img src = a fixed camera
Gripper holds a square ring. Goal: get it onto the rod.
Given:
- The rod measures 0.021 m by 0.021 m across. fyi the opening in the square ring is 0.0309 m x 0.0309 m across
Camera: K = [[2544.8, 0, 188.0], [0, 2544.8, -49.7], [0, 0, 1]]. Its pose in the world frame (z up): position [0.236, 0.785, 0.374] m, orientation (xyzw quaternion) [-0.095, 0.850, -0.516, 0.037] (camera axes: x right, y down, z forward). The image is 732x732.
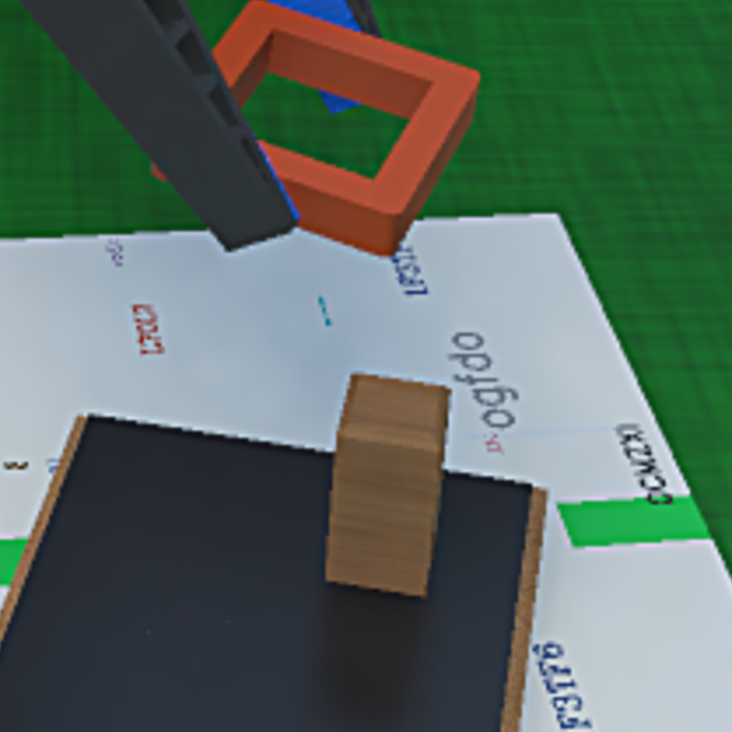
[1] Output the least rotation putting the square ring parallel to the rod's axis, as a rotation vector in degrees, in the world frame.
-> [6, 4, 0]
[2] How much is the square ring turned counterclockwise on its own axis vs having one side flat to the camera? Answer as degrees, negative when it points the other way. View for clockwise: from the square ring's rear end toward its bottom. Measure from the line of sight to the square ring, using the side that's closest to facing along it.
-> -16
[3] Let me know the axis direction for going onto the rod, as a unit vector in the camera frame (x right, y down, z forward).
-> [-0.04, 0.88, 0.46]
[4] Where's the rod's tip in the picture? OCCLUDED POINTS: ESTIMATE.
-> [395, 403]
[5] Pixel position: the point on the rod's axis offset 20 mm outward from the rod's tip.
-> [402, 323]
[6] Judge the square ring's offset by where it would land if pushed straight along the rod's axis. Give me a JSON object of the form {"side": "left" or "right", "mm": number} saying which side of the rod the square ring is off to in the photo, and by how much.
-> {"side": "left", "mm": 19}
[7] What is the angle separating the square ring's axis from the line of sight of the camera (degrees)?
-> 51°
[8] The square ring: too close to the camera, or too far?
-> Too close
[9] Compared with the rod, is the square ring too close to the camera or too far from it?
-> Too close
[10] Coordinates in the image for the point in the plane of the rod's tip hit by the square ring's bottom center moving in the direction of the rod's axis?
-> [289, 515]
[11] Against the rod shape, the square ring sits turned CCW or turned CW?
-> CW
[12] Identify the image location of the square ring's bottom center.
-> [315, 145]
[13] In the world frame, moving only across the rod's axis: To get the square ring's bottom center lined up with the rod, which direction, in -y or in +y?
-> -y
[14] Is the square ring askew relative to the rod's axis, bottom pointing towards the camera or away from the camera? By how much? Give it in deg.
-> away, 7°
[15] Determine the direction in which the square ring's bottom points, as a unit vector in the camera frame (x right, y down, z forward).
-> [-0.09, 0.82, 0.57]
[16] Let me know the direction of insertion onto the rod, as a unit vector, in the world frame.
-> [0.00, 0.00, -1.00]
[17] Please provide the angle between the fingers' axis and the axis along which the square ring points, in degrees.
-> 39°
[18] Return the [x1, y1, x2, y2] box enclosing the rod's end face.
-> [348, 372, 441, 435]
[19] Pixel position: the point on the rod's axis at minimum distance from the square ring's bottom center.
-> [427, 49]
